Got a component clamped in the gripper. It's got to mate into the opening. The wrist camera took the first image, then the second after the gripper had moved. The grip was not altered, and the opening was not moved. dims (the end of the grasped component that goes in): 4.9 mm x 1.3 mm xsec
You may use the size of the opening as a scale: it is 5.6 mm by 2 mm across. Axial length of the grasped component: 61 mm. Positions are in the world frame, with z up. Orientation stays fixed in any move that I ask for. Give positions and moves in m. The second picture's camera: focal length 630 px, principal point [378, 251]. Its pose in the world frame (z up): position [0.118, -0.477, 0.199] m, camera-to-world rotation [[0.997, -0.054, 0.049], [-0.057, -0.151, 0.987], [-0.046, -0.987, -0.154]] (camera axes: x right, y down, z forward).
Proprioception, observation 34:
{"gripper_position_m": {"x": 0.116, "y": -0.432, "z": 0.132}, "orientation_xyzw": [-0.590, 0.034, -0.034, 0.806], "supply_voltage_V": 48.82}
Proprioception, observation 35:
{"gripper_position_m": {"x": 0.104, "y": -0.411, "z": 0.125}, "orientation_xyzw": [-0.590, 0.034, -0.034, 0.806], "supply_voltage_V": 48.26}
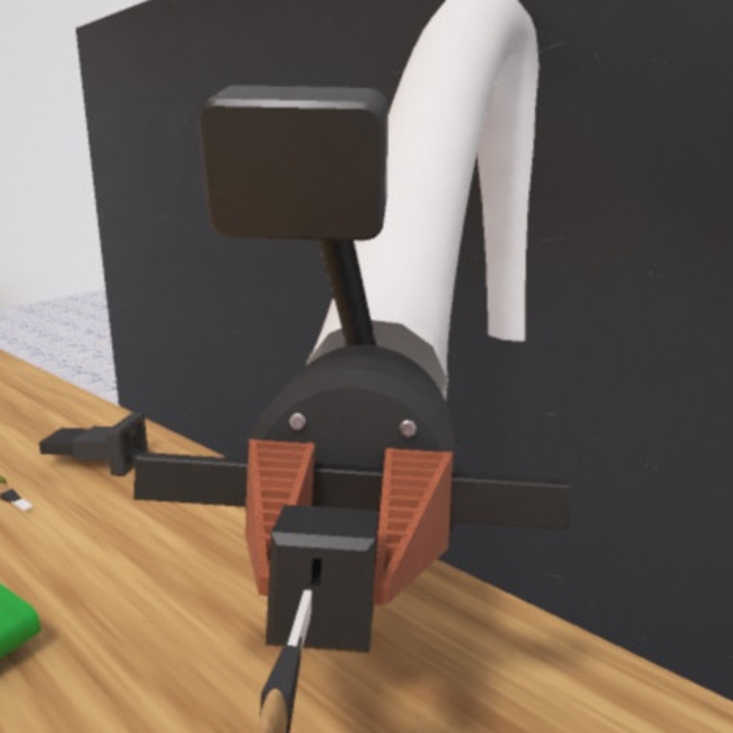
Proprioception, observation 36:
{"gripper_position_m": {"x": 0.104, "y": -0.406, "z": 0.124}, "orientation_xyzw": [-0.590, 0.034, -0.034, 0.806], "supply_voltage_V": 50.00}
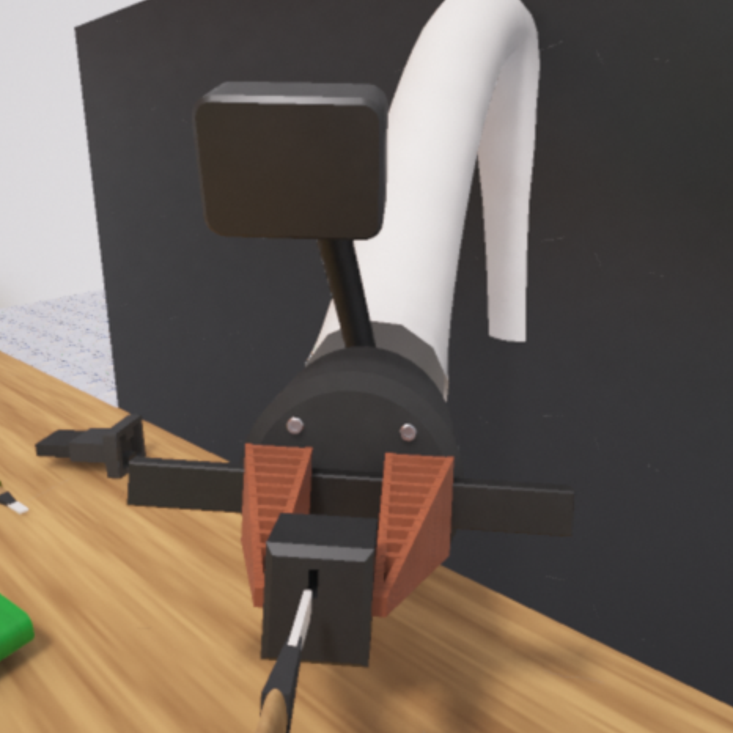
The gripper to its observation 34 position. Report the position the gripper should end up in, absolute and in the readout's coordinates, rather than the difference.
{"x": 0.116, "y": -0.432, "z": 0.132}
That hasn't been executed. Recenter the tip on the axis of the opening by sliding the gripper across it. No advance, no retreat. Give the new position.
{"x": 0.104, "y": -0.406, "z": 0.124}
